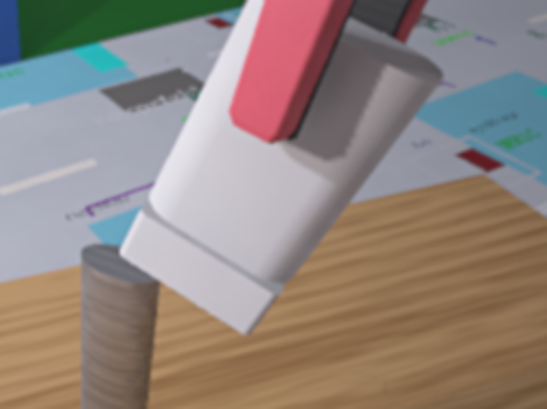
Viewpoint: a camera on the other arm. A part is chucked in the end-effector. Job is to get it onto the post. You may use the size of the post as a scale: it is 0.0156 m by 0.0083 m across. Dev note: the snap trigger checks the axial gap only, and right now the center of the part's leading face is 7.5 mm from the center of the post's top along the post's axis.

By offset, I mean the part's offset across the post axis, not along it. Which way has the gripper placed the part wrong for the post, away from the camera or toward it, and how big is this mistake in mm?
Toward the camera, 8.0 mm.
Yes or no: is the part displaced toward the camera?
Yes
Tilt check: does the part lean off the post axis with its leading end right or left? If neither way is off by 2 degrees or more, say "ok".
left
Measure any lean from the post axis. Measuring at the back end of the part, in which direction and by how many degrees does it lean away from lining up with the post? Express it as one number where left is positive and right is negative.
-19°
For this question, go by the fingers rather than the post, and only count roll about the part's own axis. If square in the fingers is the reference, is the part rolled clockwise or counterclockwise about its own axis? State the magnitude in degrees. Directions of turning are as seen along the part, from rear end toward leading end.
counterclockwise, 19 degrees
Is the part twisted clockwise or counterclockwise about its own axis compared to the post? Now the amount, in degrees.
0 degrees
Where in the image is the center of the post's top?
[120, 262]
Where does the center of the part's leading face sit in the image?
[197, 270]
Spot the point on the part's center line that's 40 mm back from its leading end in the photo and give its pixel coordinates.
[335, 48]
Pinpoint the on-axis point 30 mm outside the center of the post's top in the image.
[127, 117]
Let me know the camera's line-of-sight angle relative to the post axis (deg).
47 degrees
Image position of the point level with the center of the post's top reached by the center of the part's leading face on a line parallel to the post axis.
[192, 302]
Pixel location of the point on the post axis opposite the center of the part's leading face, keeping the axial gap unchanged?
[121, 230]
